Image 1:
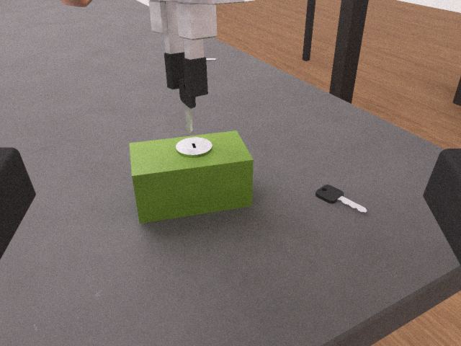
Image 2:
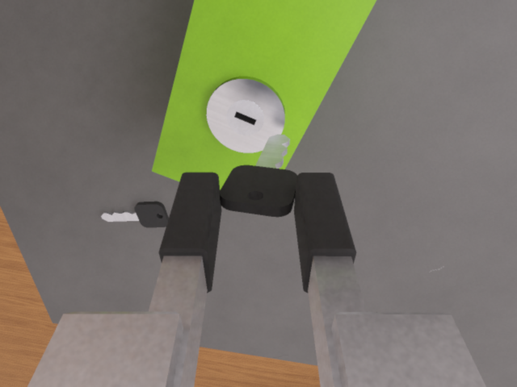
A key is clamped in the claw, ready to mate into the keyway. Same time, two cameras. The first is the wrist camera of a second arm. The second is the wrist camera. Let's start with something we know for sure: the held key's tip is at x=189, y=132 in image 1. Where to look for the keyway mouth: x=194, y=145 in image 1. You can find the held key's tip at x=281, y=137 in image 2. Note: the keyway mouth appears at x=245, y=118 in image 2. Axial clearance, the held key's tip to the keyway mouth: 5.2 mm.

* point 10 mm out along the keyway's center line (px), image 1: x=193, y=134
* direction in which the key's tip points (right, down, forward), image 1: [-0.02, 0.77, 0.64]
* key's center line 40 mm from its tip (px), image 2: x=254, y=202
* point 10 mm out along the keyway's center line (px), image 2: x=241, y=131
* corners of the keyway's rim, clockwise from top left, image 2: x=236, y=111, x=256, y=119, x=254, y=125, x=234, y=116
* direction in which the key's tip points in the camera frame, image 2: [0.22, -0.54, 0.82]
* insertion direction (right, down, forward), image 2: [0.11, -0.59, 0.80]
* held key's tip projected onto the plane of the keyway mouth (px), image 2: x=282, y=130
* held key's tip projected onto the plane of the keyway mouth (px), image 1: x=189, y=137
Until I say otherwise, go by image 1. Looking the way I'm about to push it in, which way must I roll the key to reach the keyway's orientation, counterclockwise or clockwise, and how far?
Clockwise, 21.5°.
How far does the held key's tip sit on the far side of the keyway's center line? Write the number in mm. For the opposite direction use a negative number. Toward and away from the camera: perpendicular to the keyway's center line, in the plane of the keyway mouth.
+13
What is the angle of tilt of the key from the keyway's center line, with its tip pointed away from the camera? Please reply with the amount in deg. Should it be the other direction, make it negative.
+7.0
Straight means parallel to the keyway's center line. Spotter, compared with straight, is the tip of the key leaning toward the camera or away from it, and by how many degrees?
Away from the camera, 7.0°
